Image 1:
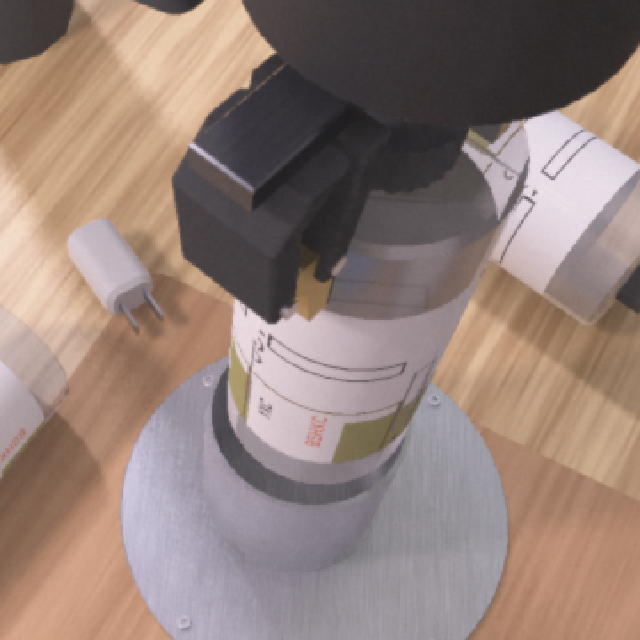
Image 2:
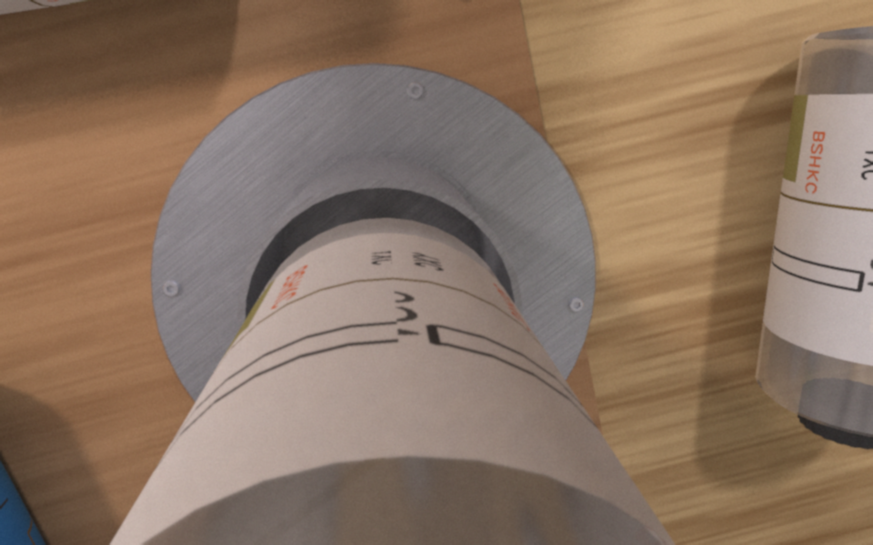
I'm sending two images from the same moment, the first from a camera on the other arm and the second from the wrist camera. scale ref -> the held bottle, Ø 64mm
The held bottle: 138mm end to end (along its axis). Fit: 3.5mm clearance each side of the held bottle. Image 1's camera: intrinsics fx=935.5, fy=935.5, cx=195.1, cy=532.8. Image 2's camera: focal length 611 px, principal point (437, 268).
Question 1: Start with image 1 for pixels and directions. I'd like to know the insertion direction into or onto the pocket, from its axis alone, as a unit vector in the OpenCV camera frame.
[-0.01, 0.35, 0.94]

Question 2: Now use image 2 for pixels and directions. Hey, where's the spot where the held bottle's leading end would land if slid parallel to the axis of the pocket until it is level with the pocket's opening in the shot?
(385, 327)

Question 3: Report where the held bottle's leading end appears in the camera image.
(385, 343)

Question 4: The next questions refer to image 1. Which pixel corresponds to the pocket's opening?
(308, 414)

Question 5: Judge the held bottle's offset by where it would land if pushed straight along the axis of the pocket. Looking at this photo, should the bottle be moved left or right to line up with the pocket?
It should be moved left.

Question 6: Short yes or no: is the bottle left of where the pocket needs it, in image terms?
No

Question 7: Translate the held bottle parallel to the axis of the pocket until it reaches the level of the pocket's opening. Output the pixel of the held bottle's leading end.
(313, 416)

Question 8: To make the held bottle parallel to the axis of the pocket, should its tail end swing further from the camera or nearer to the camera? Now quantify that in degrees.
0°

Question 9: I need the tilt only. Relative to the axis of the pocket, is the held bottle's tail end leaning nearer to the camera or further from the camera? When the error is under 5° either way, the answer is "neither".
neither

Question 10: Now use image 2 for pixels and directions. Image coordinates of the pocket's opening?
(382, 321)

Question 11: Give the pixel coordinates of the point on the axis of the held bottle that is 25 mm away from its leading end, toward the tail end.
(387, 388)

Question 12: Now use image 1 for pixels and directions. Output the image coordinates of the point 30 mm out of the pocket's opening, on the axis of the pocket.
(319, 372)

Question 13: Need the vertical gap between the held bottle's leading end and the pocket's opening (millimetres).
10.5

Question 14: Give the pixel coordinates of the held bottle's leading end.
(317, 402)

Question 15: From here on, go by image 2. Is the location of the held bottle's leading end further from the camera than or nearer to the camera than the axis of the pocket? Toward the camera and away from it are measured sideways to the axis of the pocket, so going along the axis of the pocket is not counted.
Further

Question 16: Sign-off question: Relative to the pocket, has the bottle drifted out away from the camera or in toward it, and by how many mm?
Out away from the camera, 1.8 mm

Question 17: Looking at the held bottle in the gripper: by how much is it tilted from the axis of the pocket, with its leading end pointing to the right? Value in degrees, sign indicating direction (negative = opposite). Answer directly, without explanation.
0
